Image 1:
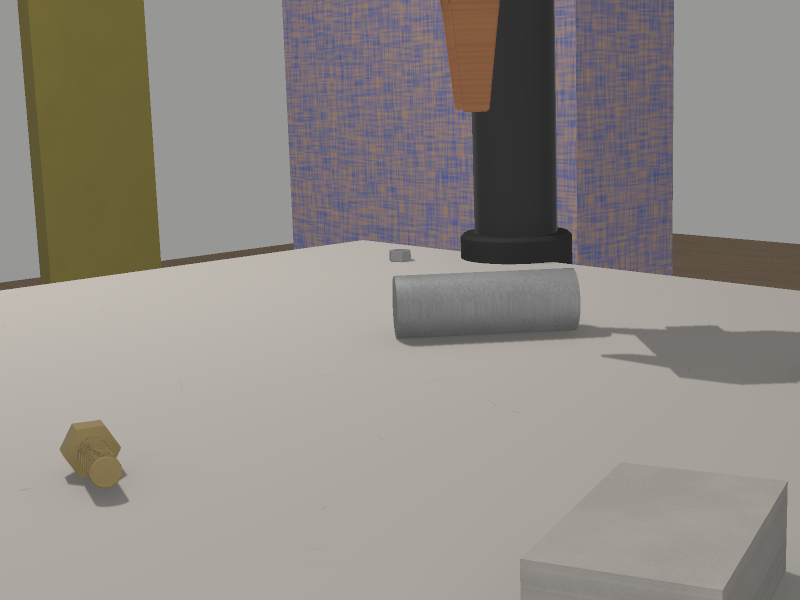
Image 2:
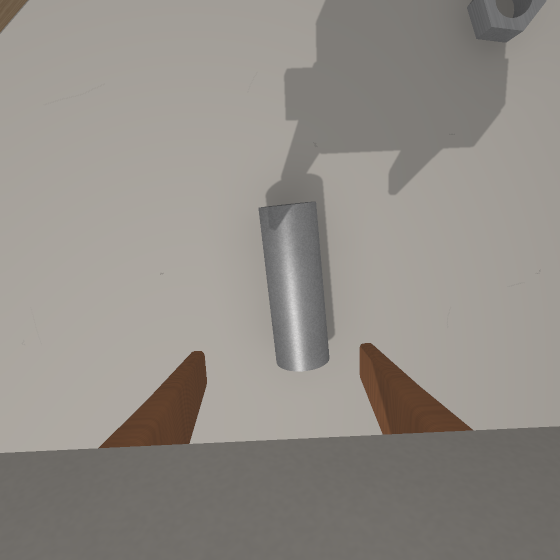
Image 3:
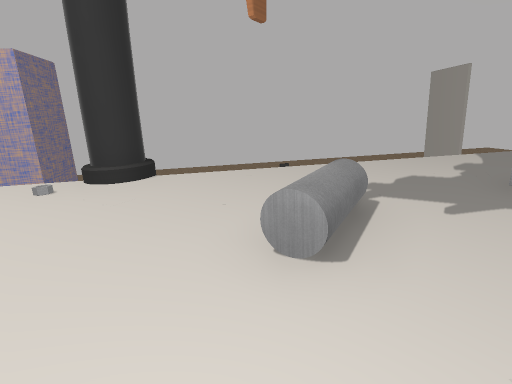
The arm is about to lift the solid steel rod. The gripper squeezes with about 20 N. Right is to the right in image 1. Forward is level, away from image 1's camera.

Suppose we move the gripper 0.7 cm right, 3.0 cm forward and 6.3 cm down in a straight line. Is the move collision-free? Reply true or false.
true
